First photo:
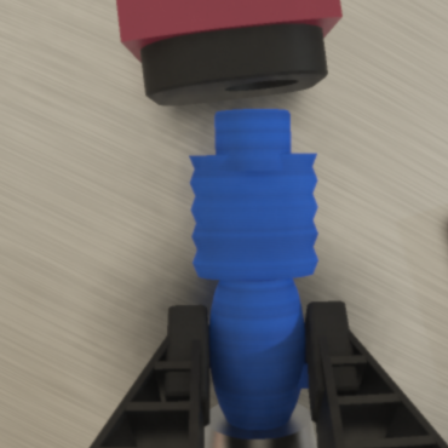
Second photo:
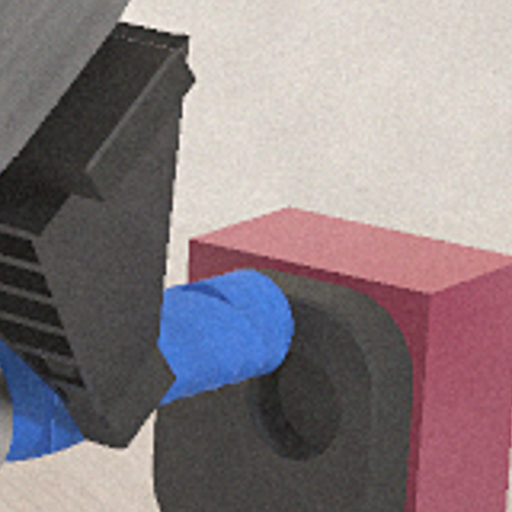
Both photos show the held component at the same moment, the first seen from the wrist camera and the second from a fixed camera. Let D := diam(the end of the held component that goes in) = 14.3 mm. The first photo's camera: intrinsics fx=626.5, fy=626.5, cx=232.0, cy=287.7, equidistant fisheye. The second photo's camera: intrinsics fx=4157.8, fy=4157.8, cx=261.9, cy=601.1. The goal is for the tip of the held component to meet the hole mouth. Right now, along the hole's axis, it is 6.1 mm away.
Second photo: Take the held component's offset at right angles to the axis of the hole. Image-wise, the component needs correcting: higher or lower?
Lower
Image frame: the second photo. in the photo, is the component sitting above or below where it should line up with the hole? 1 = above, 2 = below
1
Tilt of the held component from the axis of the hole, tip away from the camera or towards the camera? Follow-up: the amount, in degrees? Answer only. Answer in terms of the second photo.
towards, 5°
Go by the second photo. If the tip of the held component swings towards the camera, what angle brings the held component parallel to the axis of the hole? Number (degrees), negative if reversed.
-5
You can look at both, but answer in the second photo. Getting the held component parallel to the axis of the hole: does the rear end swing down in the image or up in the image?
down
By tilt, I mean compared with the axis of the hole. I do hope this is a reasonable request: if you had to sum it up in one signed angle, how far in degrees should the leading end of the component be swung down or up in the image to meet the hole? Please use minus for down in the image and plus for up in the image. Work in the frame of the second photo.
+3°
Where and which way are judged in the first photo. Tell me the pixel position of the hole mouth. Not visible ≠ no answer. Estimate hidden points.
x=261, y=85
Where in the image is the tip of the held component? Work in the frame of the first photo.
x=252, y=111
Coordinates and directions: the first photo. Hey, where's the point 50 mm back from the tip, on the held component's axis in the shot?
x=257, y=366
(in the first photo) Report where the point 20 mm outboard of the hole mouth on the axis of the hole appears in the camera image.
x=273, y=179
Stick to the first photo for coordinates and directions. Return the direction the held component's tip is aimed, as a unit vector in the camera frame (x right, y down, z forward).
[-0.03, -0.98, -0.21]
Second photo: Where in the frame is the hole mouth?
x=293, y=406
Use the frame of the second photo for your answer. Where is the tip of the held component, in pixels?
x=254, y=319
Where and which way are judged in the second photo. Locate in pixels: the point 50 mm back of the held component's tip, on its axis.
x=8, y=389
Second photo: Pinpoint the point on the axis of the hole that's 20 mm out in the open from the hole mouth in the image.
x=212, y=438
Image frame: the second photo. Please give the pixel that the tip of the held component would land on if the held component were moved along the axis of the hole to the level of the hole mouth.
x=279, y=311
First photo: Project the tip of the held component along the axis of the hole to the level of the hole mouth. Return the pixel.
x=248, y=79
